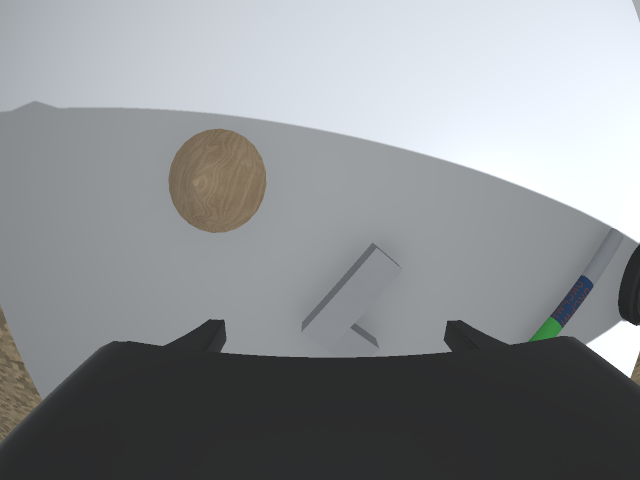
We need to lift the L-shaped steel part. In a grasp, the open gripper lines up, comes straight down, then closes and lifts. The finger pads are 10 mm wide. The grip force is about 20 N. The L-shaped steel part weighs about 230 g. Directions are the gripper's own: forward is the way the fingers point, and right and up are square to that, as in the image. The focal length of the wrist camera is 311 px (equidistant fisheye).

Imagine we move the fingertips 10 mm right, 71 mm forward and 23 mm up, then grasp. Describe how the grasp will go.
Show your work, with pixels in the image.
Open fingertips: (271, 238) and (421, 241)
Their height above the table: 7 mm
Way in: clear.
The fingers overlap it by 7 mm from their tips.
They only catch its edge, so the first finger pushes it aside.
Answer: A finger catches its edge, and pushes it aside.

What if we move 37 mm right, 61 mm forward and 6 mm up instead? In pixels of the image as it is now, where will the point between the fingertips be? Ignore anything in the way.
(393, 274)

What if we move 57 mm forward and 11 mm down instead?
(330, 302)
